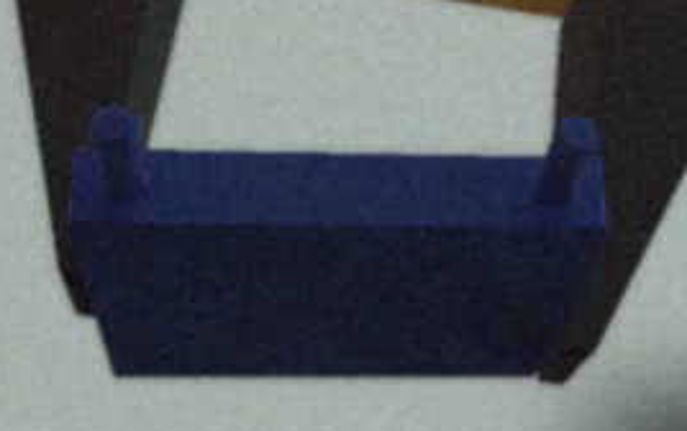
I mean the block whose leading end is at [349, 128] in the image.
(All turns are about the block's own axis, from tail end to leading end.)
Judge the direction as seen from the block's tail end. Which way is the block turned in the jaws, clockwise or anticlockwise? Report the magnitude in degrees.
clockwise, 8°
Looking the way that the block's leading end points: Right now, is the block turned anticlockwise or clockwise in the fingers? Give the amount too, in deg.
clockwise, 8°
